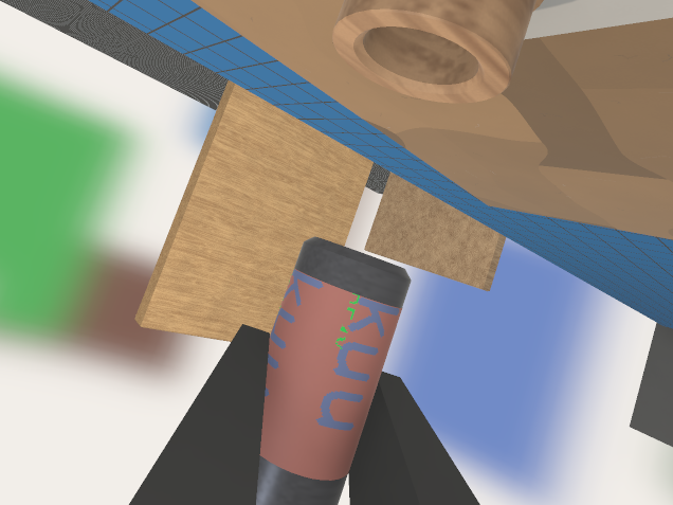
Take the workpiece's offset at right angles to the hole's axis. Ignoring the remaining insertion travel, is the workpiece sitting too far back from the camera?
No.
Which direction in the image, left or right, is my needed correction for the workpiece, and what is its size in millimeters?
Left, 1.8 mm
